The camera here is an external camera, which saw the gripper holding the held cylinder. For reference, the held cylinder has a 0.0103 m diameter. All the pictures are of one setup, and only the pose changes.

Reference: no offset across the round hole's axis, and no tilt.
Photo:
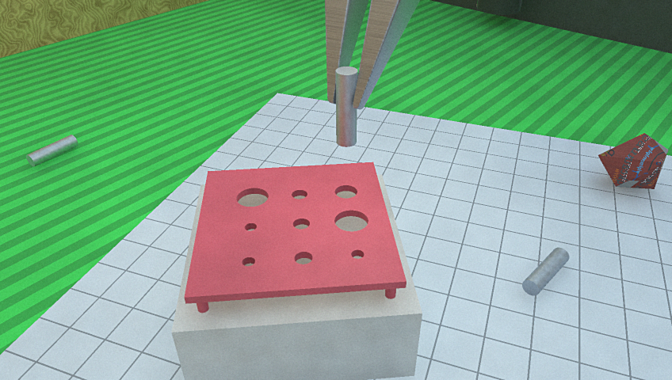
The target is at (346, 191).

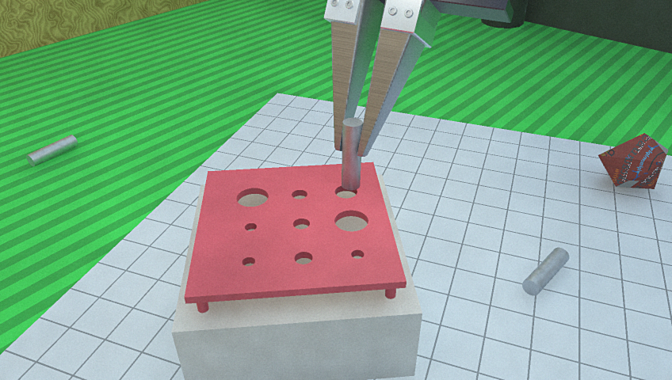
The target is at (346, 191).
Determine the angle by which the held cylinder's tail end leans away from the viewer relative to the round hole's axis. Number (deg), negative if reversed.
2
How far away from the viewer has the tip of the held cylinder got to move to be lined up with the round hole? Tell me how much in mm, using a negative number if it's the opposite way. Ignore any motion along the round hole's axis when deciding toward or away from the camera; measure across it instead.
-5.7
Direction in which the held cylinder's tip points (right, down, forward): [-0.01, 0.83, 0.55]

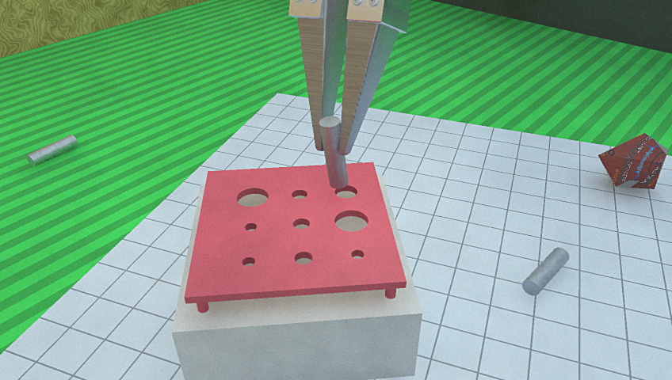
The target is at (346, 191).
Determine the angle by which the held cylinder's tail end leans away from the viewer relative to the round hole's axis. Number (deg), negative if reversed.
-4
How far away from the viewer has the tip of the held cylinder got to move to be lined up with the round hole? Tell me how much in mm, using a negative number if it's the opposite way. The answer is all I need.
1.0
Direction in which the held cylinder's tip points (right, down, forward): [0.12, 0.77, 0.62]

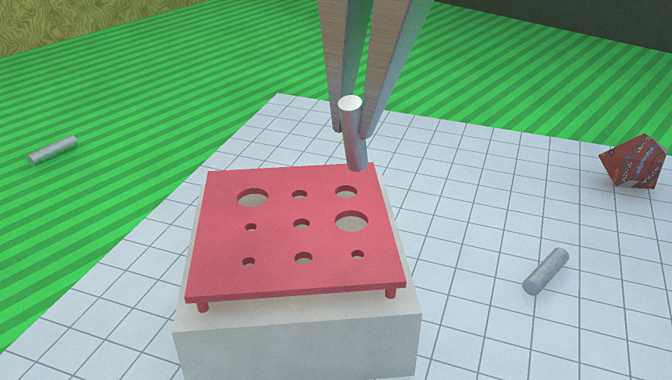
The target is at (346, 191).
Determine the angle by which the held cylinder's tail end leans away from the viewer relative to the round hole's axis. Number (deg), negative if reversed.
-14
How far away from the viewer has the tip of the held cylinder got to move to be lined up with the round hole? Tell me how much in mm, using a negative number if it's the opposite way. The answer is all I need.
17.8
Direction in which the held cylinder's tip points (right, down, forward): [0.12, 0.65, 0.75]

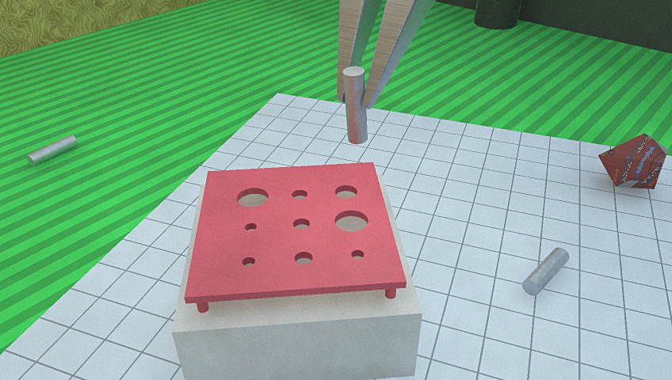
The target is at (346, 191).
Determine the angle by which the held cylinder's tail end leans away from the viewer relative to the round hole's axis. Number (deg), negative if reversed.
-3
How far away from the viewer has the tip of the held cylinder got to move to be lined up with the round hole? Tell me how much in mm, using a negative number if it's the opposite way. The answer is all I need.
-6.1
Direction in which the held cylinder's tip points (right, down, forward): [0.08, 0.78, 0.62]

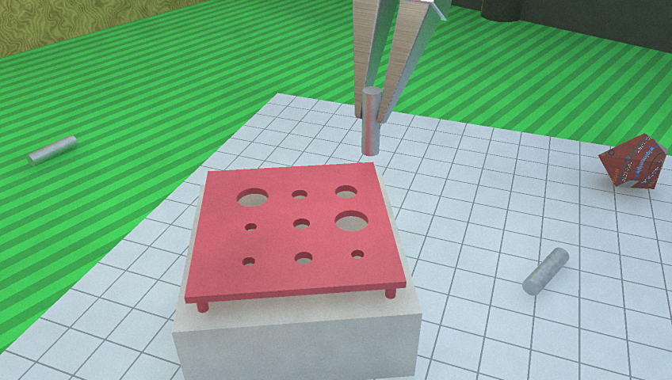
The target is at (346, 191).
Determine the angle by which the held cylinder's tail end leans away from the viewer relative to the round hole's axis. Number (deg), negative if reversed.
0
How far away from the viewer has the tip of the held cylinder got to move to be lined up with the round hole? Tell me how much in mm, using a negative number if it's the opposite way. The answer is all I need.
-29.5
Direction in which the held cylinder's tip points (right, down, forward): [0.01, 0.81, 0.58]
